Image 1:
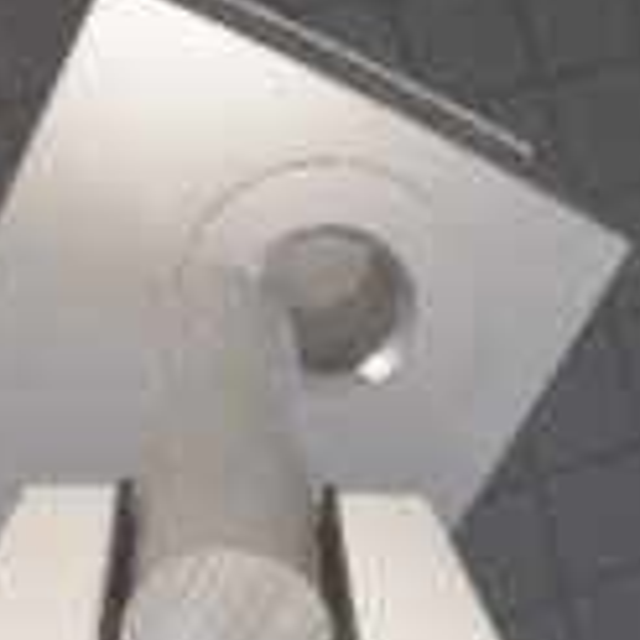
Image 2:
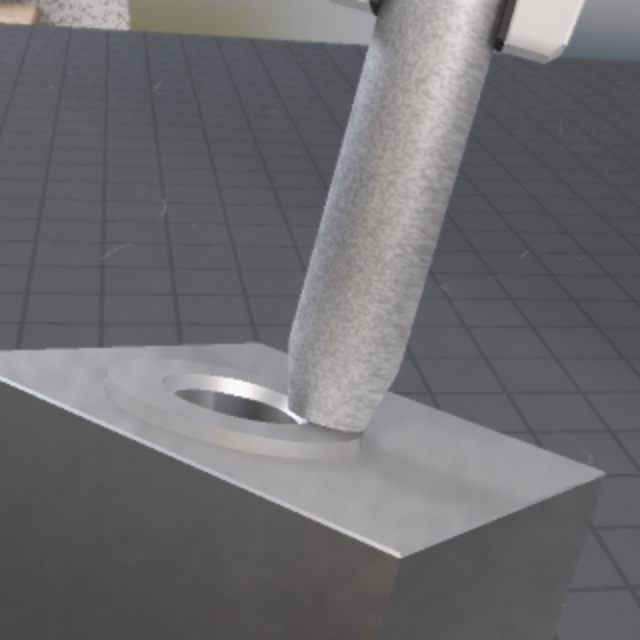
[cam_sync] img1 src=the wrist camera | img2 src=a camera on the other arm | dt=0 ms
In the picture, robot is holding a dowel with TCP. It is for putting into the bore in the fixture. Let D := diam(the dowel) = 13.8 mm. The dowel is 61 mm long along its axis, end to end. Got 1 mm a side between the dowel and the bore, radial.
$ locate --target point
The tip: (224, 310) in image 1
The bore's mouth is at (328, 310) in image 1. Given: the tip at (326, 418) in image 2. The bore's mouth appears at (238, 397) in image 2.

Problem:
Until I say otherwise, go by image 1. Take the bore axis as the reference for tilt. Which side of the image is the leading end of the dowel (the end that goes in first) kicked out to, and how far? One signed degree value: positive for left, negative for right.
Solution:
-2°
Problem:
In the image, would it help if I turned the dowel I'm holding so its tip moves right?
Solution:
No
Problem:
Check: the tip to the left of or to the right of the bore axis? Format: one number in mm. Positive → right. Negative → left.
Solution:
-10.8
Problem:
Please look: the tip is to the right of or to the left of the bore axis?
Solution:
Left
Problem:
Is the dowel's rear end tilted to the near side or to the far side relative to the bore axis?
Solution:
Far side
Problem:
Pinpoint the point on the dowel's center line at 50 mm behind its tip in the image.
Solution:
(226, 552)
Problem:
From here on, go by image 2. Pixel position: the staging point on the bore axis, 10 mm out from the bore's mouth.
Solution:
(257, 319)
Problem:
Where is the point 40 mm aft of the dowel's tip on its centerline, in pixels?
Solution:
(419, 91)
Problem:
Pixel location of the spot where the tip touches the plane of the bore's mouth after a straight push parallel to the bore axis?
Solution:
(325, 421)
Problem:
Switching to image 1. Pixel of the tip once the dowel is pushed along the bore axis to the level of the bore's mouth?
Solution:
(223, 309)
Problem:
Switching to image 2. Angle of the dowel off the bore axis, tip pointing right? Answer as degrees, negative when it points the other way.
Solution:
-1
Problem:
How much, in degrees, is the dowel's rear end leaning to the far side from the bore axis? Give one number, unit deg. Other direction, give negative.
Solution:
+2
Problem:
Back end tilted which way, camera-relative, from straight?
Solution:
Away from the camera.
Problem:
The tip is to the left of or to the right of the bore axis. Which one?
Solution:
Right
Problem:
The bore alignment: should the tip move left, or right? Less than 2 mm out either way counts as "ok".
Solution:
Left
